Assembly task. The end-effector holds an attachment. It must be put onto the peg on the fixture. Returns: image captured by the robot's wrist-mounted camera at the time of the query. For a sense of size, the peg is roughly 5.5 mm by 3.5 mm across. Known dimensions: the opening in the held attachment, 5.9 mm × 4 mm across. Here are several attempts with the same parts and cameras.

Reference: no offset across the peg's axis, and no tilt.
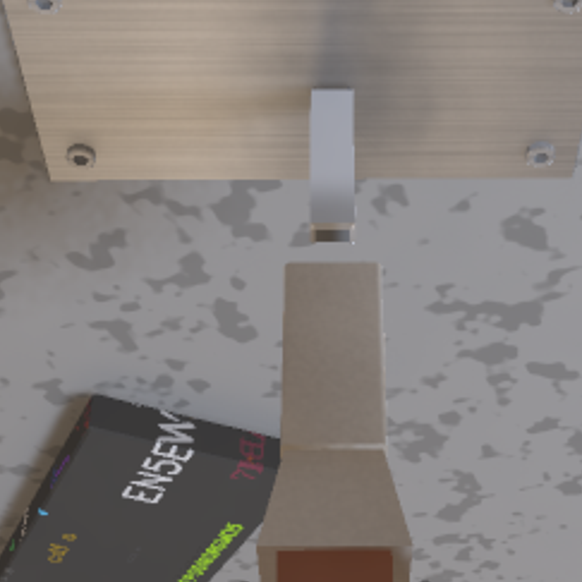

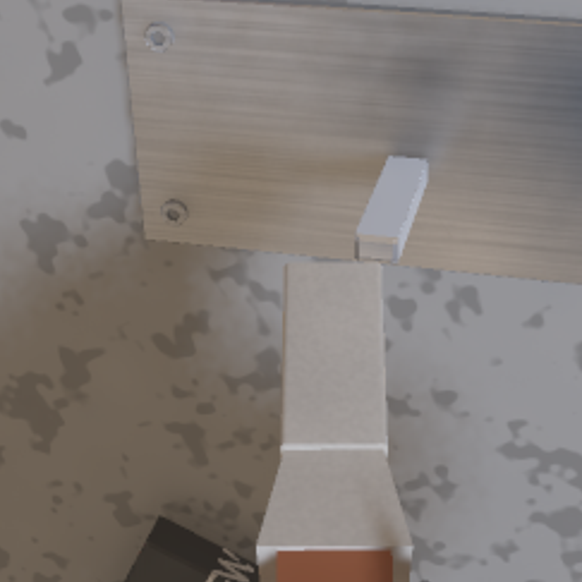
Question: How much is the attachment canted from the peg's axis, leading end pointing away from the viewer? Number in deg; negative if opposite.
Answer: -16
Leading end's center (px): [332, 285]
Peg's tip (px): [375, 250]
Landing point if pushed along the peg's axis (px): [349, 247]

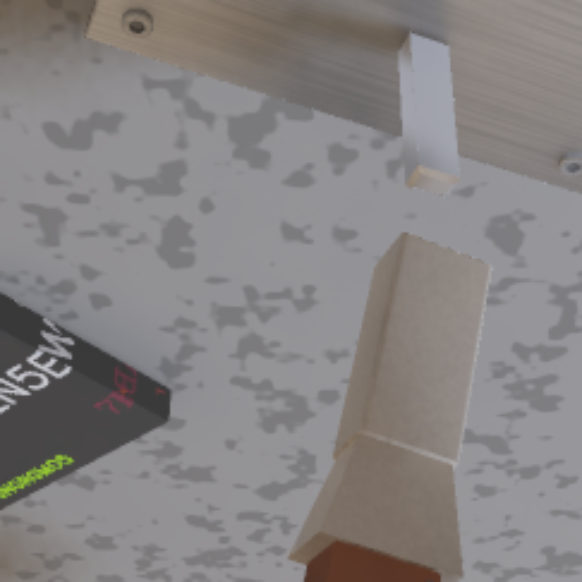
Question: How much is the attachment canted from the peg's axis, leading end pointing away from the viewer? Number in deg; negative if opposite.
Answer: -6
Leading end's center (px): [432, 265]
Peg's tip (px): [432, 185]
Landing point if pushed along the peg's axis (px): [428, 197]

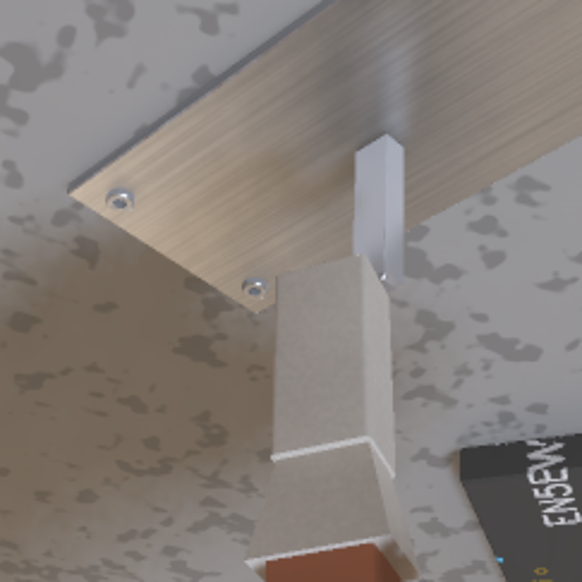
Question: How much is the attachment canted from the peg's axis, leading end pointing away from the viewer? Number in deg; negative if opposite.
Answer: 1
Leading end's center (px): [332, 285]
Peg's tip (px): [377, 291]
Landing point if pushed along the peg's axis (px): [334, 256]

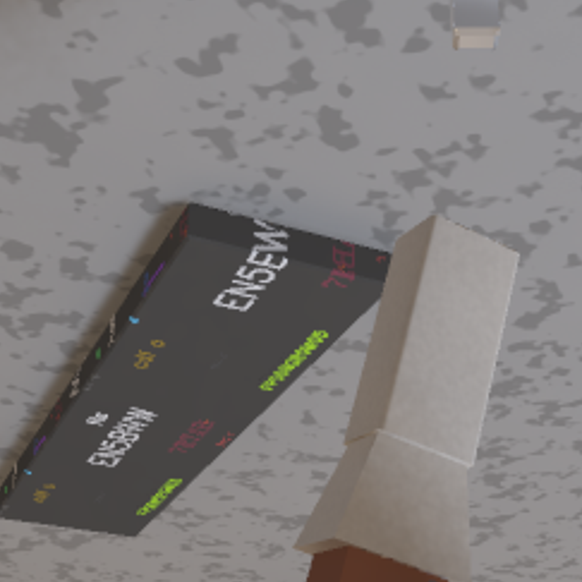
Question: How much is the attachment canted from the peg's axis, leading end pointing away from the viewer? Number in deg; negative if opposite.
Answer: -4
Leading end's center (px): [457, 245]
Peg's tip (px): [476, 42]
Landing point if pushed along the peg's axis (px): [445, 41]

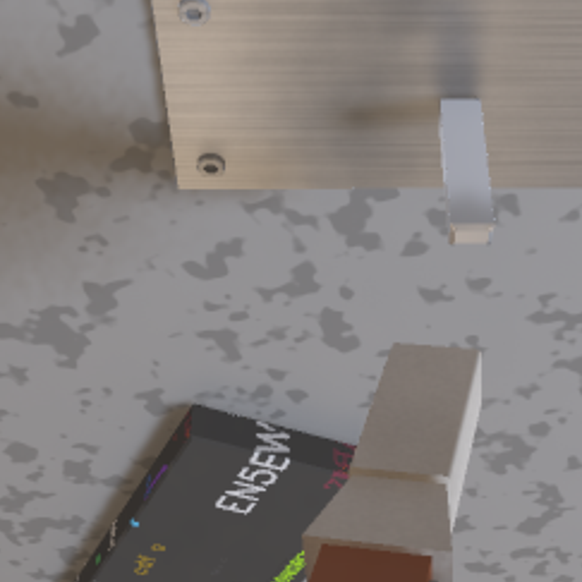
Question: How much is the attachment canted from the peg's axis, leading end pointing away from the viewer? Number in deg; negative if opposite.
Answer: 19
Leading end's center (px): [436, 375]
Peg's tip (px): [471, 237]
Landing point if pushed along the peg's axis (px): [431, 289]

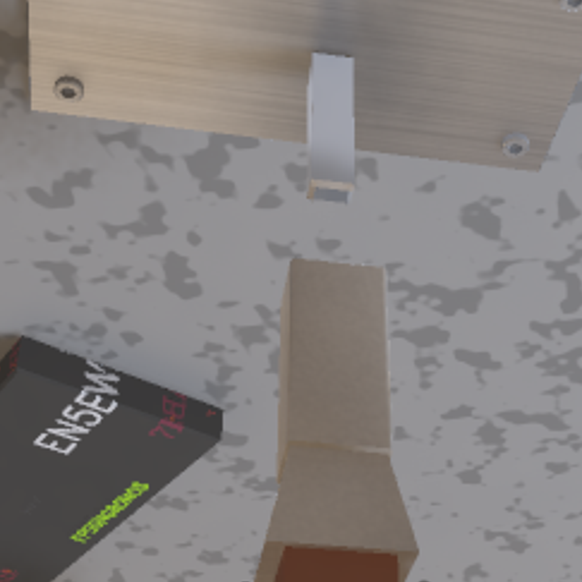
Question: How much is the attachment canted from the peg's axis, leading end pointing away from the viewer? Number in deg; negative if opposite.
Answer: 0
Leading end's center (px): [332, 285]
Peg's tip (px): [330, 195]
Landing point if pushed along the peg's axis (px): [332, 195]

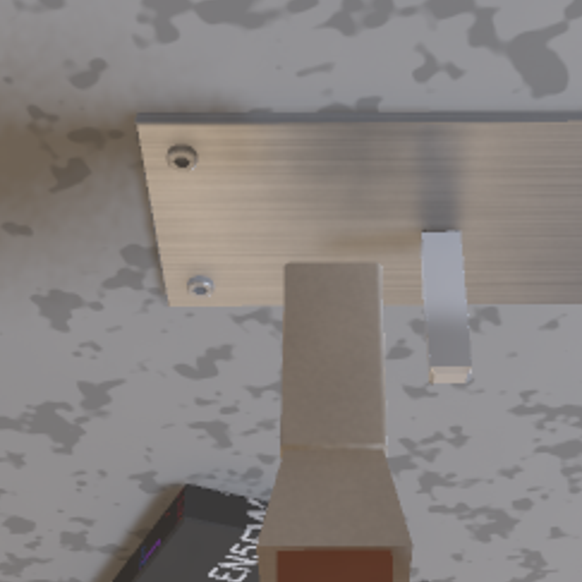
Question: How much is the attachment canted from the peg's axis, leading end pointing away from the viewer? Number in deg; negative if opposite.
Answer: 0
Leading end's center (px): [332, 285]
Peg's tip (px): [450, 378]
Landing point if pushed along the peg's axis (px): [332, 284]
